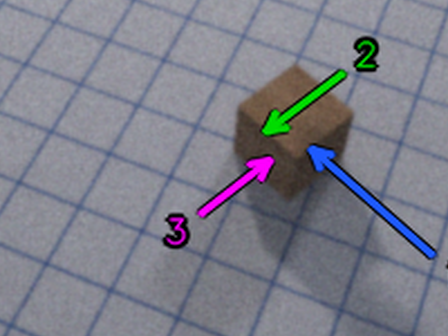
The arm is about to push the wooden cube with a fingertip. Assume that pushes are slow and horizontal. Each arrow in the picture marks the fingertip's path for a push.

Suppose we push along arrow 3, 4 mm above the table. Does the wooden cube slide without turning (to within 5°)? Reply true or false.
true
